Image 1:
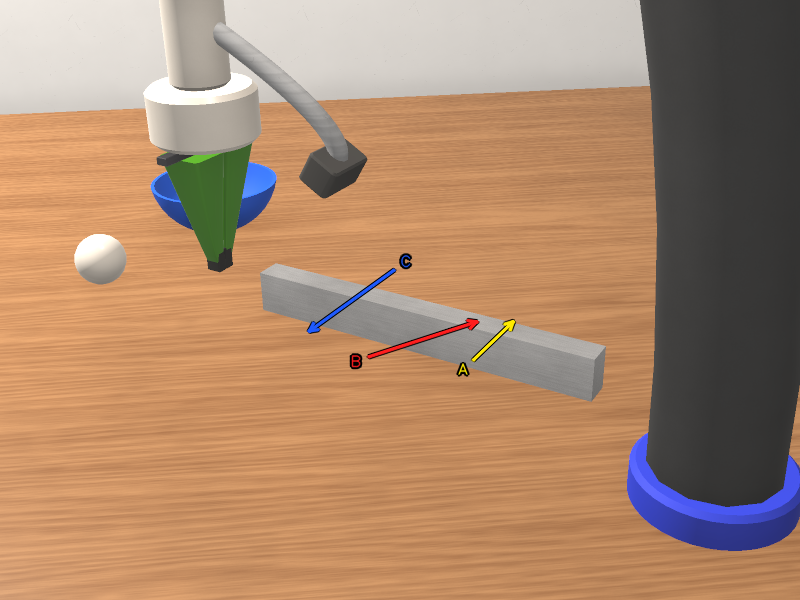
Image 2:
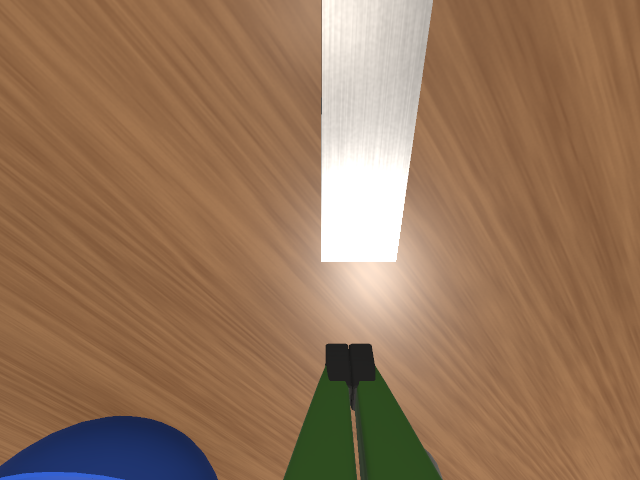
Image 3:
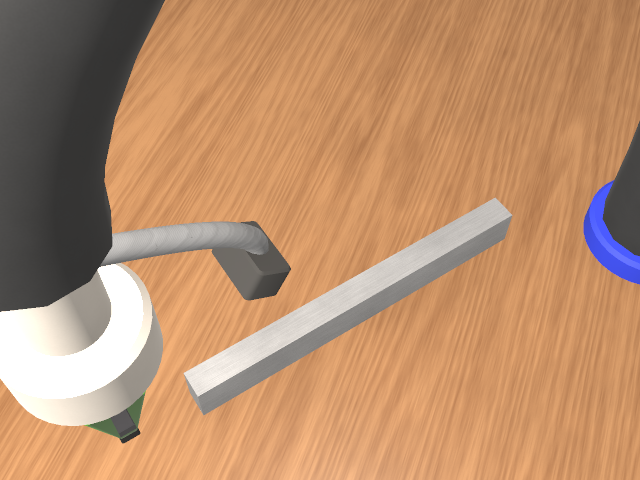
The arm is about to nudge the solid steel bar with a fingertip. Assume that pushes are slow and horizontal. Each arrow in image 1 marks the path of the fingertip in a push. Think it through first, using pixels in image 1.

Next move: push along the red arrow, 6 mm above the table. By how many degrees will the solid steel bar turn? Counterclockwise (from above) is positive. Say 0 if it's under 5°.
Center of mass: (419, 326)
Path: (368, 356) to (476, 321)
Looking along the push, its line passes 2 mm right of the center of mass.
That leaves almost no lever to turn it.
Answer: 0
